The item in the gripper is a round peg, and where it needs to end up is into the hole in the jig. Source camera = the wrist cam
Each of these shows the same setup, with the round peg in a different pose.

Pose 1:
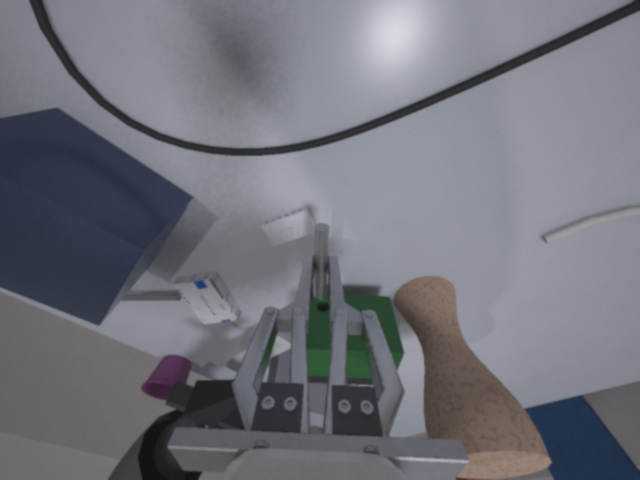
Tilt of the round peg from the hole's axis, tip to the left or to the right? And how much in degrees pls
0°

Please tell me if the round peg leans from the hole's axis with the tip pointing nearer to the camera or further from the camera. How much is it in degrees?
Nearer, 1°

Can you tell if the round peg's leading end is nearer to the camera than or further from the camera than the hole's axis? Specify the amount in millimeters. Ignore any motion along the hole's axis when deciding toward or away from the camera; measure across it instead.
Nearer, 11.7 mm

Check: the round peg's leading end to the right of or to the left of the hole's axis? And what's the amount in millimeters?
Left, 3.0 mm
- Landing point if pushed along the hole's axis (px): (319, 316)
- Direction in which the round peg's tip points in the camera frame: [-0.01, 0.81, 0.58]

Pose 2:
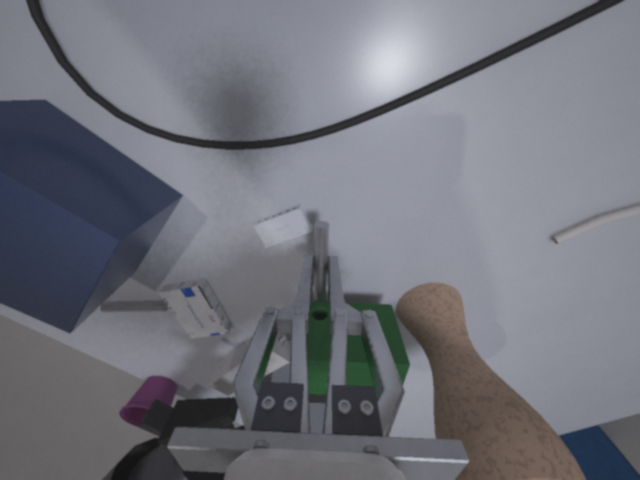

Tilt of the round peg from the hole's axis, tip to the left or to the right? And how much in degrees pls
0°

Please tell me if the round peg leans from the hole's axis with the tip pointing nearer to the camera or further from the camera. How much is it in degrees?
0°

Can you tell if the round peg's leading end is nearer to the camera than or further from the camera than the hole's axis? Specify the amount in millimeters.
0.0 mm

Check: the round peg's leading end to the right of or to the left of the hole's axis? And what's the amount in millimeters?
0.0 mm
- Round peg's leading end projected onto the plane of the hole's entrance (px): (319, 313)
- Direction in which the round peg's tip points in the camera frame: [-0.01, 0.86, 0.52]

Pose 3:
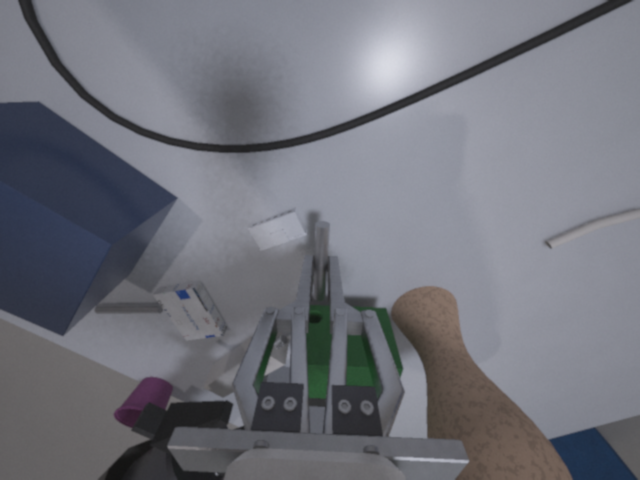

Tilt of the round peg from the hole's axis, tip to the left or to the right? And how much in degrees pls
0°

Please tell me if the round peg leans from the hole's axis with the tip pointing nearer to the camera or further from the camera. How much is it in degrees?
0°

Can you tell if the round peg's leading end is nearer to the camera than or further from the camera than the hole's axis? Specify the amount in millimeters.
Further, 1.5 mm

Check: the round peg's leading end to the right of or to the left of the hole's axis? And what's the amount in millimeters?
Right, 3.7 mm
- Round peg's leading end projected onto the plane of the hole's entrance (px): (318, 315)
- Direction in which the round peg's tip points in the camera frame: [-0.03, 0.86, 0.52]

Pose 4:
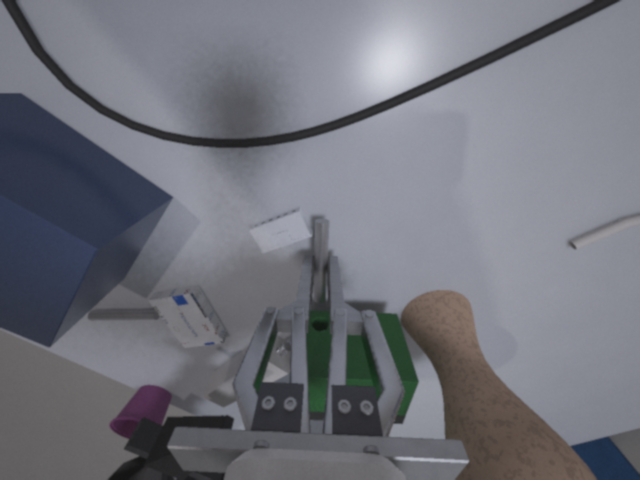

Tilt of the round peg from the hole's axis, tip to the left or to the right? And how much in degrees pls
0°

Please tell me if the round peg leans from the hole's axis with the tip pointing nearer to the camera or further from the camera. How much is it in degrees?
Nearer, 7°

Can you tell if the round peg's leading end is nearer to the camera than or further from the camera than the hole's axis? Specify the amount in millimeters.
Further, 9.8 mm

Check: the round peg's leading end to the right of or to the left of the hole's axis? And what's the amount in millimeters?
Left, 0.8 mm
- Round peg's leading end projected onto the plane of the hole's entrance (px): (319, 314)
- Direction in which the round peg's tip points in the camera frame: [-0.02, 0.92, 0.40]

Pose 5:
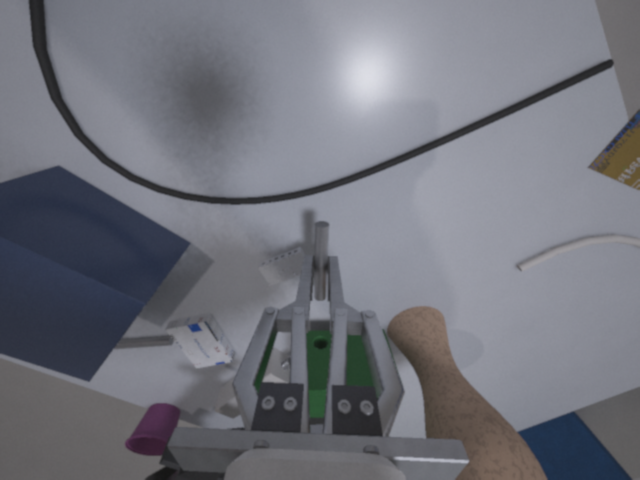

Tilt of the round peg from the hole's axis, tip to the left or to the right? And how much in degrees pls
0°

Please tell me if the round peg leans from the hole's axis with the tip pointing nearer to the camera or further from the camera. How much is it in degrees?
0°

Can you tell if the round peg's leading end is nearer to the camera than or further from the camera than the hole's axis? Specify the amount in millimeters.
Nearer, 1.4 mm

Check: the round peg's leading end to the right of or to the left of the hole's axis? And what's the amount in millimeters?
Left, 1.5 mm
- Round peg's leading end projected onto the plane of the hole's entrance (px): (318, 343)
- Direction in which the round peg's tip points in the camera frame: [-0.01, 0.86, 0.52]

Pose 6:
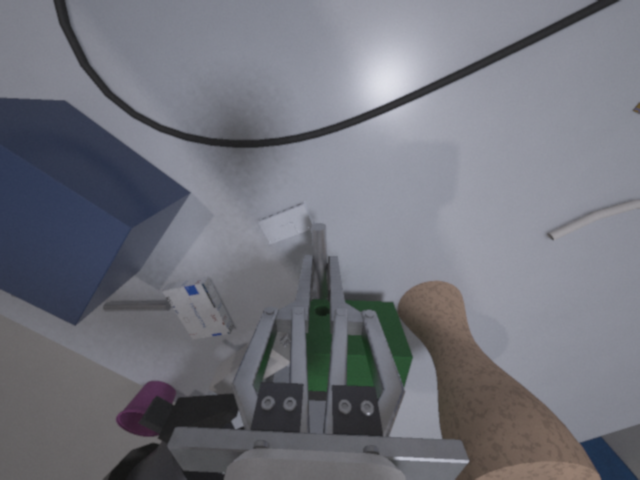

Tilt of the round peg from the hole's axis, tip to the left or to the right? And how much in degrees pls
Right, 4°

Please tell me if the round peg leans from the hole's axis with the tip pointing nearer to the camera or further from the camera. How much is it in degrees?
Further, 8°

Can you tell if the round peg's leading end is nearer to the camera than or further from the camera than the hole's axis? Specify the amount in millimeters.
Nearer, 1.6 mm

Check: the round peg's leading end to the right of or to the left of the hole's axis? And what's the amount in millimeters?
Left, 0.1 mm
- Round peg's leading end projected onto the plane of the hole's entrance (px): (322, 311)
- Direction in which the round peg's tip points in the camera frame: [0.06, 0.82, 0.57]

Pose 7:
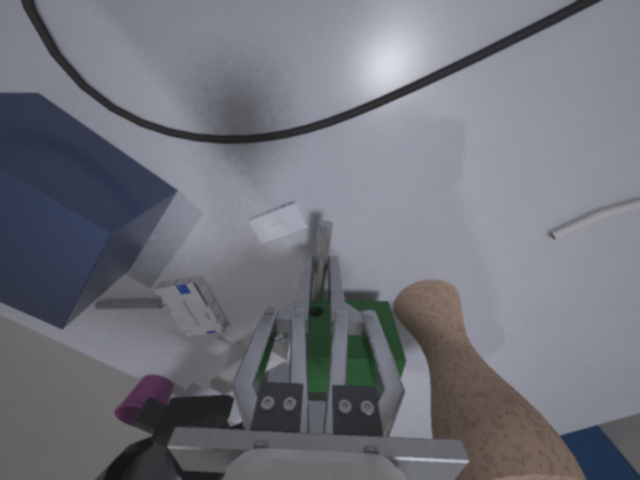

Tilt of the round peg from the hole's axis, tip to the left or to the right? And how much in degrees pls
Left, 4°

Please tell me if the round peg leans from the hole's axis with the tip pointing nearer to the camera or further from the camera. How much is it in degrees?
Nearer, 2°

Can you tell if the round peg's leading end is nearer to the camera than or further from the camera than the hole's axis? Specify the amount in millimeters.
Nearer, 1.2 mm

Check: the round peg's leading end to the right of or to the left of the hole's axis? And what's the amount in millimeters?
Right, 1.0 mm
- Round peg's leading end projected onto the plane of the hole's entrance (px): (316, 311)
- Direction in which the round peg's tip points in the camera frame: [-0.09, 0.87, 0.48]

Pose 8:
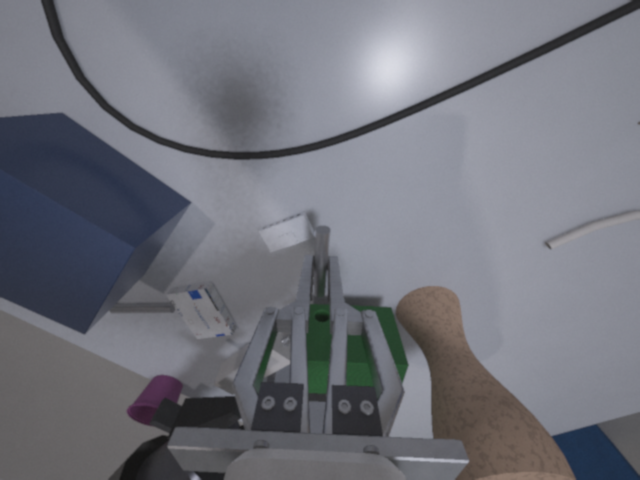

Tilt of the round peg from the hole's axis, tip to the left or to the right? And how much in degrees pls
Left, 1°

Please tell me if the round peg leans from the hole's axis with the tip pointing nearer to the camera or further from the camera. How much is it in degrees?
Further, 9°

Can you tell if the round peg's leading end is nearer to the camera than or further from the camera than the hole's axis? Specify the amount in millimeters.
0.0 mm

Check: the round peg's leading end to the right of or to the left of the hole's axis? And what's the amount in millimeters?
Left, 2.8 mm
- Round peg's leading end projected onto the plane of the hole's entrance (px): (318, 315)
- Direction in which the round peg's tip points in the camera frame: [-0.03, 0.76, 0.65]
